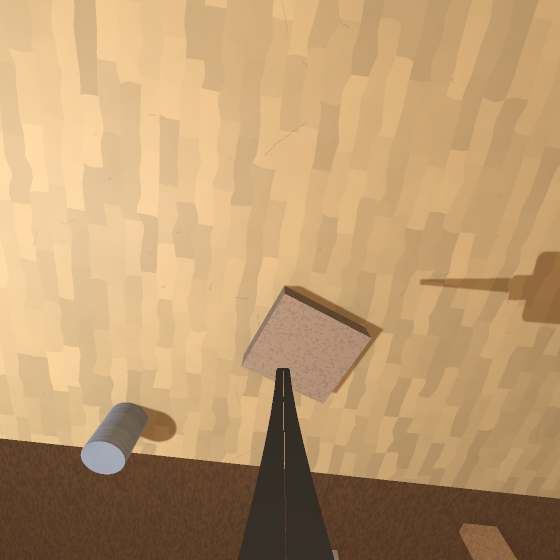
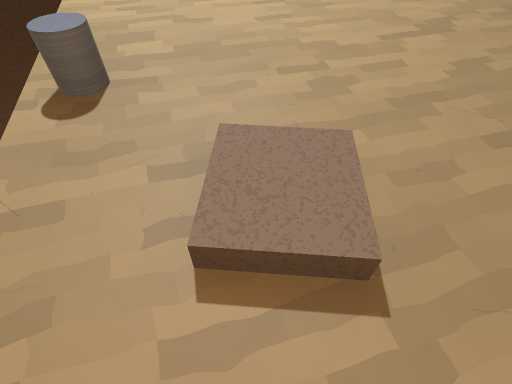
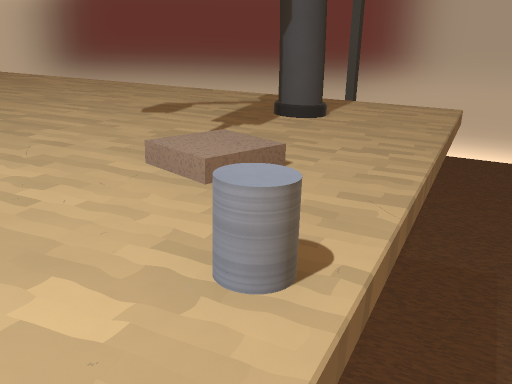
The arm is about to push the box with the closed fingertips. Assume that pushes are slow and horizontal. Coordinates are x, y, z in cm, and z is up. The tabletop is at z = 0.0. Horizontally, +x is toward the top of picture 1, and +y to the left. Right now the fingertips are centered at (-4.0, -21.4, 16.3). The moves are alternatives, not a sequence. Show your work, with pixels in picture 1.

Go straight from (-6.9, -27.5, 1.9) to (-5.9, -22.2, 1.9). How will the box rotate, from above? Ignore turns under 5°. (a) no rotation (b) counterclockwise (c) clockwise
Center of mass: (304, 346)
Path: (341, 309) to (289, 300)
Looking along the push, its line passes 5.4 cm right of the center of mass.
Pushing on the right turns it counterclockwise.
Answer: b

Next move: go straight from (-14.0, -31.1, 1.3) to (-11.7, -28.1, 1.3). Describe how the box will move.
Center of mass: (304, 346)
Path: (368, 366) to (343, 347)
Looking along the push, its line passes 2.6 cm right of the center of mass.
Pushing on the right turns it counterclockwise.
Answer: It slides, and turns counterclockwise by about 10° (seen from above).

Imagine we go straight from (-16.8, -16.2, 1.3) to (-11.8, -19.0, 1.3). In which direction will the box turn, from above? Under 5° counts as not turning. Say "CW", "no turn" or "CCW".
Center of mass: (304, 346)
Path: (236, 386) to (259, 348)
Looking along the push, its line passes 4.2 cm left of the center of mass.
Pushing on the left turns it clockwise.
Answer: CW

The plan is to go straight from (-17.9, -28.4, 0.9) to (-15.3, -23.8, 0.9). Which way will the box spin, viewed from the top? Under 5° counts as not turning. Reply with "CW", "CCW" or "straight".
Center of mass: (304, 346)
Path: (341, 391) to (302, 373)
Looking along the push, its line passes 3.3 cm left of the center of mass.
Pushing on the left turns it clockwise.
Answer: CW

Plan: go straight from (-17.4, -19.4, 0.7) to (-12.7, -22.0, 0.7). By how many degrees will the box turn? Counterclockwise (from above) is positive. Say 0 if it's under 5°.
Center of mass: (304, 346)
Path: (264, 387) to (287, 352)
Looking along the push, its line passes 1.2 cm left of the center of mass.
Pushing on the left turns it clockwise.
Answer: -8
